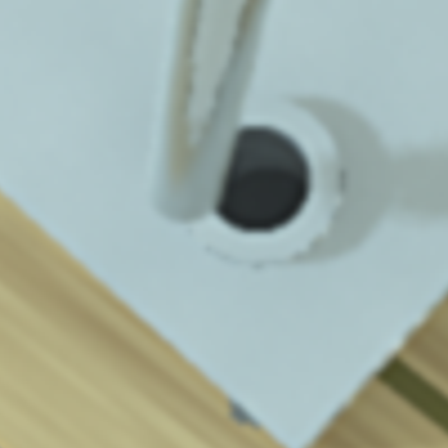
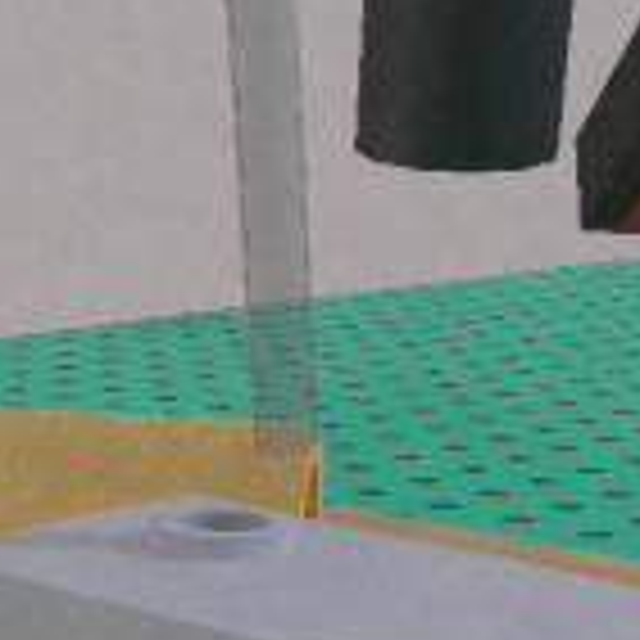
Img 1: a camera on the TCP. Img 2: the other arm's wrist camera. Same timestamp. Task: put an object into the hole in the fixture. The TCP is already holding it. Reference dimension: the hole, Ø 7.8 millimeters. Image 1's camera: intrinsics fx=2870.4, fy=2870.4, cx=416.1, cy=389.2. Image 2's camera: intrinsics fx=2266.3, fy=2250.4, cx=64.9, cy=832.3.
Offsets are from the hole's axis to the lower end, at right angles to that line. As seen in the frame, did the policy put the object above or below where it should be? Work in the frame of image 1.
Below
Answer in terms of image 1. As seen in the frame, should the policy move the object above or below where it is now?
Above
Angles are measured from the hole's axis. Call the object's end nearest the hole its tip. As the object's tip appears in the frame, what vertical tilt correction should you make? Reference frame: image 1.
Tip tilted up
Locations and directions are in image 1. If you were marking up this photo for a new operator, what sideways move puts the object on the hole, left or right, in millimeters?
Right, 4.8 mm
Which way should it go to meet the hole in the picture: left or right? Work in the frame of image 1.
Right
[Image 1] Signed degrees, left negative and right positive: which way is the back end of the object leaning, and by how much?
+5.9°
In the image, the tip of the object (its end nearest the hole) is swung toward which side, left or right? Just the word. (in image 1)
left
